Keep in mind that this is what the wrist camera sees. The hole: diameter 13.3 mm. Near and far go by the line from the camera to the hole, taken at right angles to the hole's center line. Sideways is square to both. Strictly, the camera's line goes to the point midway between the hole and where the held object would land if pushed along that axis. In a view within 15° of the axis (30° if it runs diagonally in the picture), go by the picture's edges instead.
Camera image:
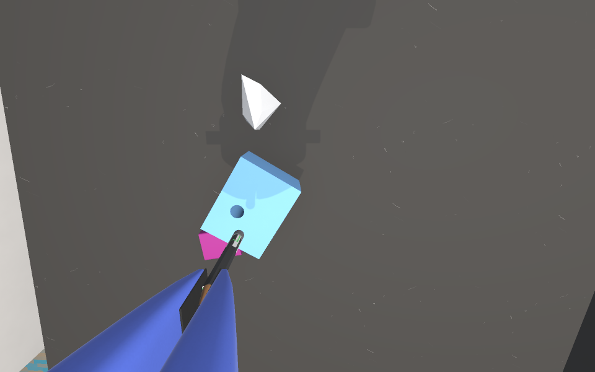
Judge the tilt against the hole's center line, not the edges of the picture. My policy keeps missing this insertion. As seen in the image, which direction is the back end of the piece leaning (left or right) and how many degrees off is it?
Left, 2 degrees
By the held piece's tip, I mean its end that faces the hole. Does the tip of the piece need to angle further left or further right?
Further left
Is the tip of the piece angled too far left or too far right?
Too far right
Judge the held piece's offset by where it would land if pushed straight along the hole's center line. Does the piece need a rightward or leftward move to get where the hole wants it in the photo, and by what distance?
Leftward, 10.3 mm
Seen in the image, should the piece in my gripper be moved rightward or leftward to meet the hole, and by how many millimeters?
Leftward, 10.3 mm
